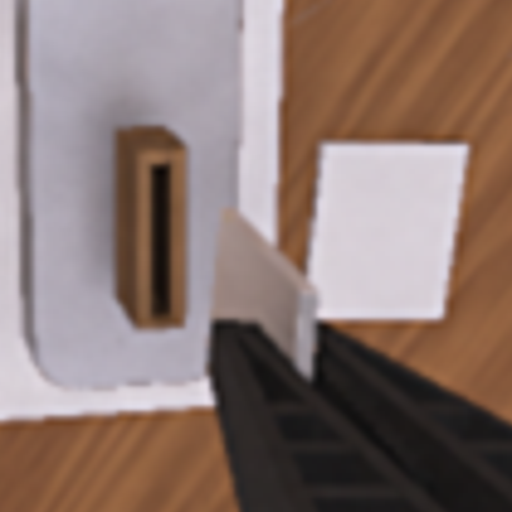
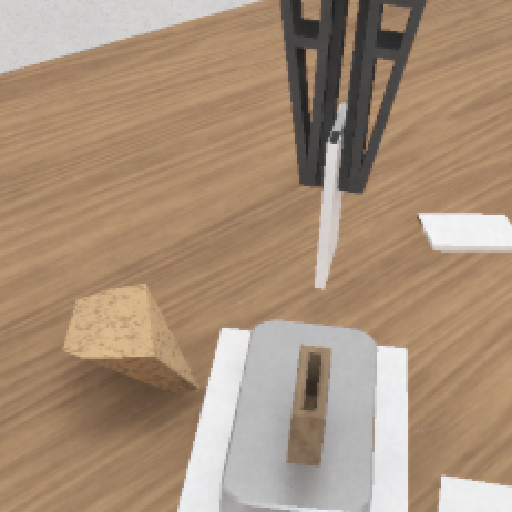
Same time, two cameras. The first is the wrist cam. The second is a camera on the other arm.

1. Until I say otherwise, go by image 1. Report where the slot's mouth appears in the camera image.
[162, 242]
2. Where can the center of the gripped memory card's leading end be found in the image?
[219, 291]
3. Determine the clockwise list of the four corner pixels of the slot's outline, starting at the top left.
[153, 165], [172, 164], [171, 316], [152, 317]
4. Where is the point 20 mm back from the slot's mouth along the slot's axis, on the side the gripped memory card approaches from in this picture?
[200, 288]
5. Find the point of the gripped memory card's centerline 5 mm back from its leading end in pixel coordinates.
[230, 305]
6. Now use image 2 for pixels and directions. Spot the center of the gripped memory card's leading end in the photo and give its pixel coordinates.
[326, 263]
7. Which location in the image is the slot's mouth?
[312, 378]
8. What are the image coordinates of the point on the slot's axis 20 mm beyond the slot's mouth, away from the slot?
[321, 303]
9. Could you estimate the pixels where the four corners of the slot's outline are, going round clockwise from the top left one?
[309, 350], [322, 351], [316, 409], [302, 408]
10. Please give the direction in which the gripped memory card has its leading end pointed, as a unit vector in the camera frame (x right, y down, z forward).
[-0.08, 0.81, 0.58]
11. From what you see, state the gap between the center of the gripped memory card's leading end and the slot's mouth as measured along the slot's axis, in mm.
28.3 mm
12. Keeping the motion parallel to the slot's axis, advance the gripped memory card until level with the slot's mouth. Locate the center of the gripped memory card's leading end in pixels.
[314, 372]
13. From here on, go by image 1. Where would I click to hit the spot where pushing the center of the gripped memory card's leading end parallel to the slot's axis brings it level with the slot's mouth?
[163, 225]
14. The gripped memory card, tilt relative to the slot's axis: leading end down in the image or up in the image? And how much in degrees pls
down, 1°
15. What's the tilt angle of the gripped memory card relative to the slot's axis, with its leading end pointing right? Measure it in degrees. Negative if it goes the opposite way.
1
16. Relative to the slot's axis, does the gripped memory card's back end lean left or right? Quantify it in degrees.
left, 1°
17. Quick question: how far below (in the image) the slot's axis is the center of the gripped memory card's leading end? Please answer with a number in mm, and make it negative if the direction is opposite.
-2.8
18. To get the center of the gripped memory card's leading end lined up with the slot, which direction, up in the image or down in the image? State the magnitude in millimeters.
down, 2.8 mm
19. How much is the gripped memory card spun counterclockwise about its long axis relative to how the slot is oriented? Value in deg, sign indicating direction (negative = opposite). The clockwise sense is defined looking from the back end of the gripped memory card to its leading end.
-4
